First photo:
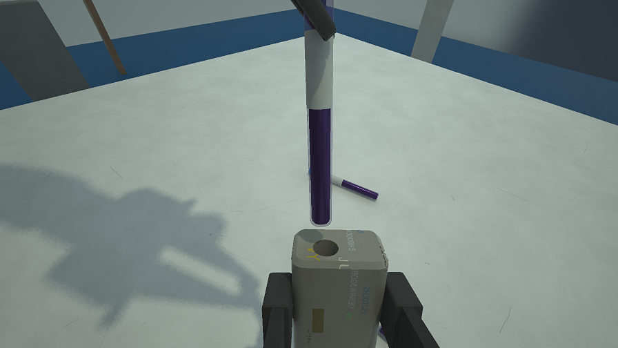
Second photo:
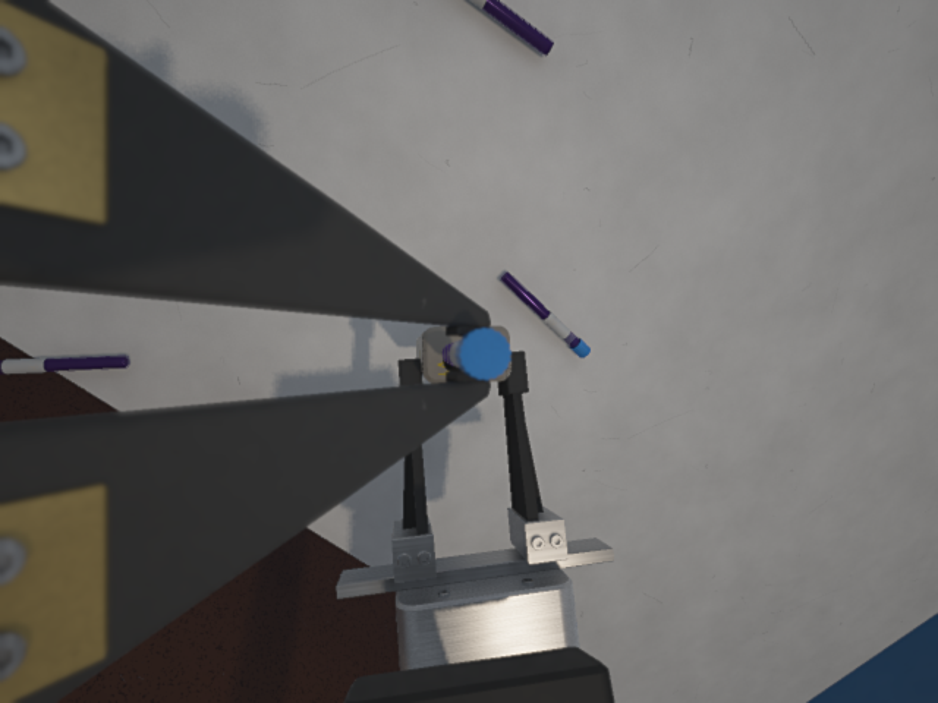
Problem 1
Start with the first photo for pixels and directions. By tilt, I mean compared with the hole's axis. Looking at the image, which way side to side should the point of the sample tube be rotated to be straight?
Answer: Left
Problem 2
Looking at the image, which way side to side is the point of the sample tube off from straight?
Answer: Right
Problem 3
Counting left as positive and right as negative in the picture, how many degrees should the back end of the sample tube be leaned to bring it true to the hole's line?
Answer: -2°
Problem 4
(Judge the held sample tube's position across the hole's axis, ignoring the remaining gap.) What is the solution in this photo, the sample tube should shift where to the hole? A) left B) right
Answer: B
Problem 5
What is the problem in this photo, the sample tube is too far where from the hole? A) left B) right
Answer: A
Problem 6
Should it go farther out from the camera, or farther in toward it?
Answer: Farther in toward the camera, 2.8 mm.
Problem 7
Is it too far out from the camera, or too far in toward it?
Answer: Too far out from the camera, 2.8 mm.
